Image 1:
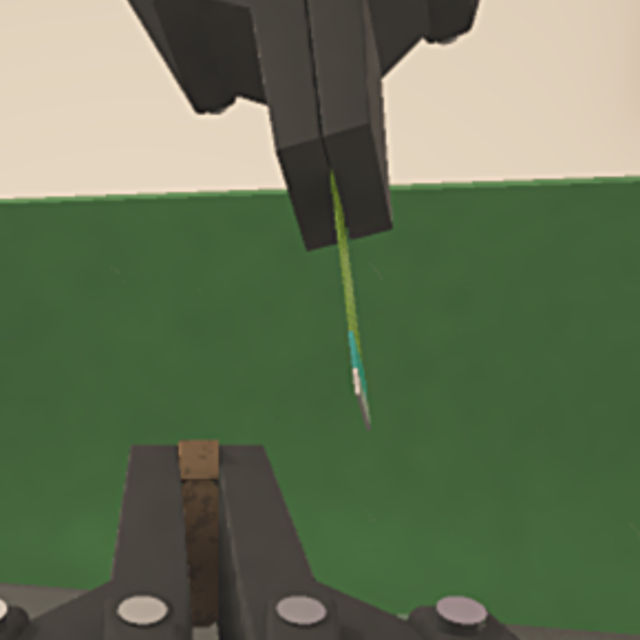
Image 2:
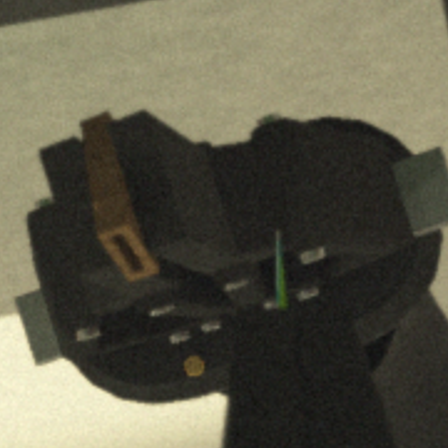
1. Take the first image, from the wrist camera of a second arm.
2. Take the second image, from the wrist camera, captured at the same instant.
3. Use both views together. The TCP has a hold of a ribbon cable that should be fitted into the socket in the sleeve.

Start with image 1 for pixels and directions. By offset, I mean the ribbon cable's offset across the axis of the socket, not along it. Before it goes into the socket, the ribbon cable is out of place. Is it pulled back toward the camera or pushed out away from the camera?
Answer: Pulled back
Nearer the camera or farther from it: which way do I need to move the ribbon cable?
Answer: Farther from it.
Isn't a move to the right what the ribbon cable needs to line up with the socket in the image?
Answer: No
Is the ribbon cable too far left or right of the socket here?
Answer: right
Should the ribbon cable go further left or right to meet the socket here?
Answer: left
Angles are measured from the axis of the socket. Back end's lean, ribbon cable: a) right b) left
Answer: b
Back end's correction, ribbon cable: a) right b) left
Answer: a
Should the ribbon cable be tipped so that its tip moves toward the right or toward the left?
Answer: Its tip should move toward the left.
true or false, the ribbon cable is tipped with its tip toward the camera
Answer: true
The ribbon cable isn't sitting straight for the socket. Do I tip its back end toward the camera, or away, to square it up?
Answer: Toward
